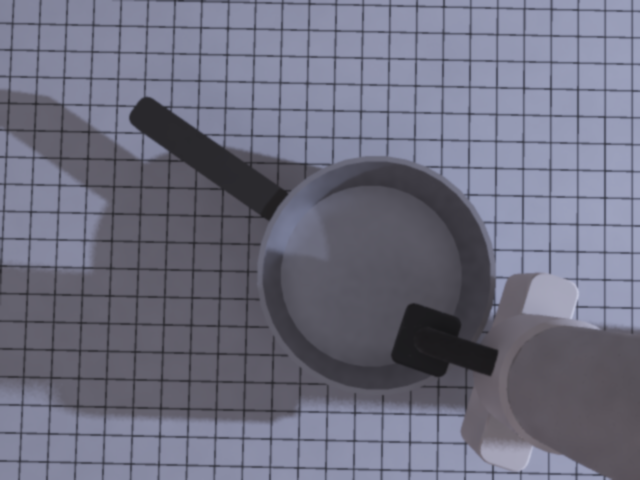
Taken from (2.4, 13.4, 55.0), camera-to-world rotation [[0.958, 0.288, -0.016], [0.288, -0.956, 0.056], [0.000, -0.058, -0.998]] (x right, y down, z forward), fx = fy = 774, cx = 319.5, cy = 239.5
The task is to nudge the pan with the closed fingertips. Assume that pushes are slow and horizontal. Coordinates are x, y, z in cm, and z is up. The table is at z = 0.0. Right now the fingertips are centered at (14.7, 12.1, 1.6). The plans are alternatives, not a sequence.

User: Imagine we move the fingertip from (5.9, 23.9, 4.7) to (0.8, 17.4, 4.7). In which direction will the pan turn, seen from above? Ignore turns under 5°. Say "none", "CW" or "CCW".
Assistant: CCW

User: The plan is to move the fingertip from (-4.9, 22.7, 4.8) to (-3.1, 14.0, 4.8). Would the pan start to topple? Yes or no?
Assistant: No

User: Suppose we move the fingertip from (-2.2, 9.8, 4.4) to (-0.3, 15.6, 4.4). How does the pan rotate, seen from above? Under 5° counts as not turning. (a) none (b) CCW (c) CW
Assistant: c

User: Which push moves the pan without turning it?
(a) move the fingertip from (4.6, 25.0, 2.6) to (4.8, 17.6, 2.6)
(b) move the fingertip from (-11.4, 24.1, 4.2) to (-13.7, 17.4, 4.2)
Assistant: (a)
